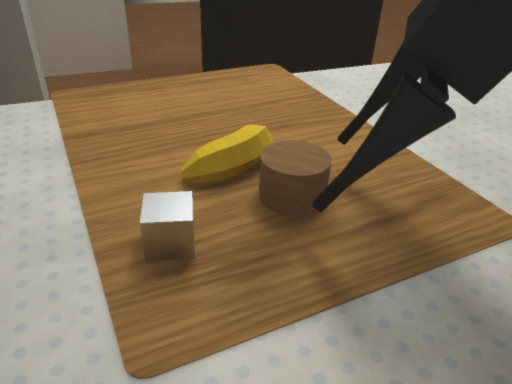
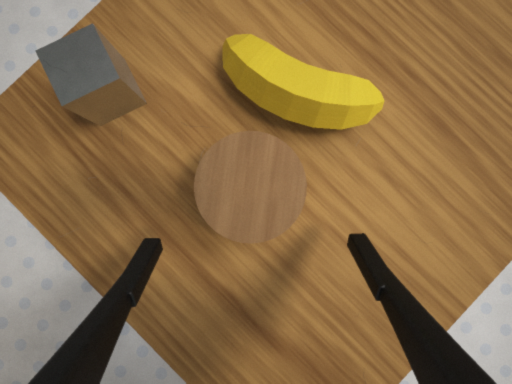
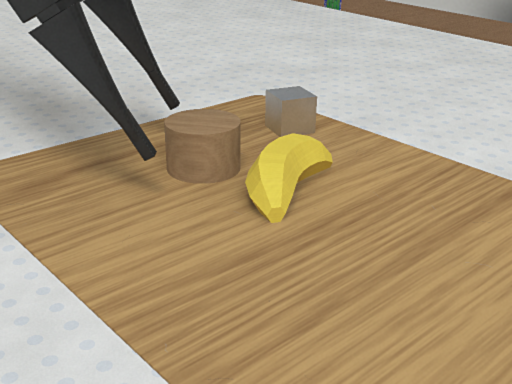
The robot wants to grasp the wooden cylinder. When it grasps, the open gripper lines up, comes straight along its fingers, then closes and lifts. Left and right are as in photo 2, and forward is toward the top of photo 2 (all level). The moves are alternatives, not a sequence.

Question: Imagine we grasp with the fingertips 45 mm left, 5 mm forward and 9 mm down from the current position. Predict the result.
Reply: A finger hits the wooden cylinder on the way in.

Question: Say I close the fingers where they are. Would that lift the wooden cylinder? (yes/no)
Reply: no

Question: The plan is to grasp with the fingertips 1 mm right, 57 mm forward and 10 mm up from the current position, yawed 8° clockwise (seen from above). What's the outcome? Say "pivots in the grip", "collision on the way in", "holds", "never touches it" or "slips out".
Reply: never touches it

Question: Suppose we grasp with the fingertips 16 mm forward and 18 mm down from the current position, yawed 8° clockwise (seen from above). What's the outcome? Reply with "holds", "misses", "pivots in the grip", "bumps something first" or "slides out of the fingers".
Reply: holds

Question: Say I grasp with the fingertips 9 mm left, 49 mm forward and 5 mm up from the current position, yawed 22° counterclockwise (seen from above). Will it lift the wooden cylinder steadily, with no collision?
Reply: No.

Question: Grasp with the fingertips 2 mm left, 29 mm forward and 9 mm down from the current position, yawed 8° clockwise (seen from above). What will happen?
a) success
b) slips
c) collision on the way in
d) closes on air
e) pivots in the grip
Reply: a

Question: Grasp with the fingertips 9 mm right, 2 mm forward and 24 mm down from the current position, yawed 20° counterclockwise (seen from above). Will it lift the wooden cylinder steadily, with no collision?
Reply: No

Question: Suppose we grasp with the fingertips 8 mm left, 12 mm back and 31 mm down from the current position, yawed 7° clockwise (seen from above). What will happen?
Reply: A finger hits the table on the way in.

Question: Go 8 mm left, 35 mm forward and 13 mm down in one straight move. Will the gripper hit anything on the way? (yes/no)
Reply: no
